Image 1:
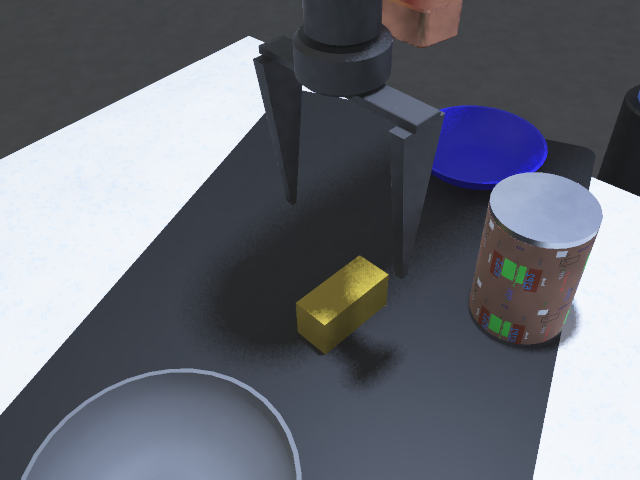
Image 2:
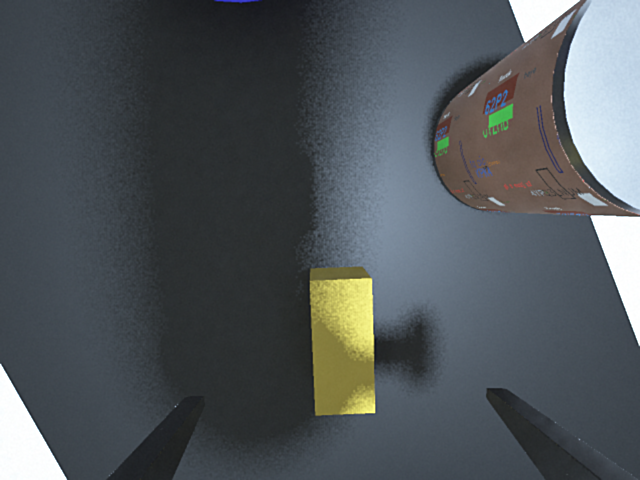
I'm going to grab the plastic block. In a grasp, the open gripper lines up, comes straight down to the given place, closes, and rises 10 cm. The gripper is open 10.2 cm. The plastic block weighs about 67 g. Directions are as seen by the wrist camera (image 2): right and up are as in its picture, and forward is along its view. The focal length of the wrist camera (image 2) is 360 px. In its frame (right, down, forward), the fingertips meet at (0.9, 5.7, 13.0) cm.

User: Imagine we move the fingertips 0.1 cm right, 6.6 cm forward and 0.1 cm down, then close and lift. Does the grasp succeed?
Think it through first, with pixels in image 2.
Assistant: Open fingertips: (245, 348) and (433, 344)
Their height above the table: 2.0 cm
Way in: clear.
The fingers overlap it by 1.5 cm from their tips.
Width at the pads: 3.0 cm
Once gripped, the pads press on it head-on.
Weight: about 67 g
Center of mass: (340, 335), 0.5 cm horizontally from the middle of where it's gripped
The pads can hold that.
Answer: Yes

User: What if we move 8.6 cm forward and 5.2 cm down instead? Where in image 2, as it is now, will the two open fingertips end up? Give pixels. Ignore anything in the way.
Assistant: (250, 423) and (420, 418)

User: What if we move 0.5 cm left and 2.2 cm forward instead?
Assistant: (210, 377) and (451, 371)

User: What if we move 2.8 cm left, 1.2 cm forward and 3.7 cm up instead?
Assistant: (142, 293) and (400, 287)

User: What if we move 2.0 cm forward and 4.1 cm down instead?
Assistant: (220, 478) and (464, 470)

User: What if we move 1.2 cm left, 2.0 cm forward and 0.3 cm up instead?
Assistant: (190, 372) and (435, 366)

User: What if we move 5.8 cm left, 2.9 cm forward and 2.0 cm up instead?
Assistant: (93, 324) and (324, 319)
